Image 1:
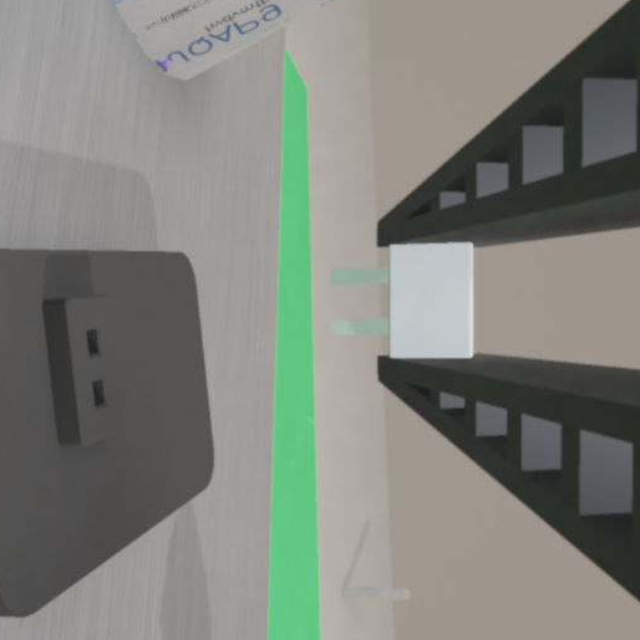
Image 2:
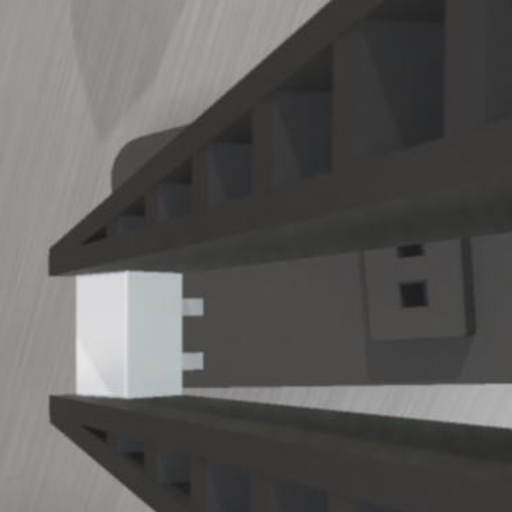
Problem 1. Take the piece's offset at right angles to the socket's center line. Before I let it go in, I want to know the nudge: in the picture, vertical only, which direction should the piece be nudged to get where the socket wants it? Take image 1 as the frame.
Down
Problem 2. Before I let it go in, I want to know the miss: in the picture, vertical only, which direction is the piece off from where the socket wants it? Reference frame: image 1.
Up
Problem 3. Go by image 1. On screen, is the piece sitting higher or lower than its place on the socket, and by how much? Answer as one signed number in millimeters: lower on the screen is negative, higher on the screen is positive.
+7 mm
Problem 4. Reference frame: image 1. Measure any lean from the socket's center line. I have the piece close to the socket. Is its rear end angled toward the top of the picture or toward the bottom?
Bottom
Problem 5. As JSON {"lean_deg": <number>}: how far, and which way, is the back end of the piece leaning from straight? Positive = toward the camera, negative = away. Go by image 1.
{"lean_deg": -4}
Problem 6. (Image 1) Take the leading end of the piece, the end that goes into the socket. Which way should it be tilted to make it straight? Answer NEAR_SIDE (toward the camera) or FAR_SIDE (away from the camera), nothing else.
FAR_SIDE
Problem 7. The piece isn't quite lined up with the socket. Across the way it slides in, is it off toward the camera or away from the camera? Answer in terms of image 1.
away
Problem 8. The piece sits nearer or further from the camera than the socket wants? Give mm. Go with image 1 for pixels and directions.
Further, 16 mm.
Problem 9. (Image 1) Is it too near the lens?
No
